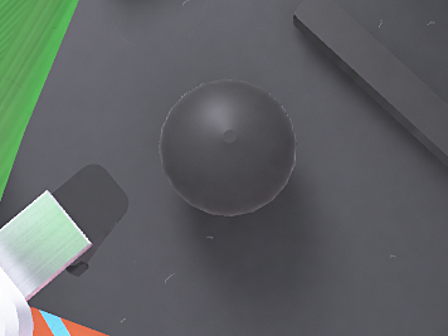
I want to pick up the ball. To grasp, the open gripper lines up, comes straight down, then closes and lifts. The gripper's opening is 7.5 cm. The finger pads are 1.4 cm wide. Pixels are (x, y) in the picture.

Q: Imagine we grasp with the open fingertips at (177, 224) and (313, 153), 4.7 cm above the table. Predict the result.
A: It slips out of the fingers as they lift.
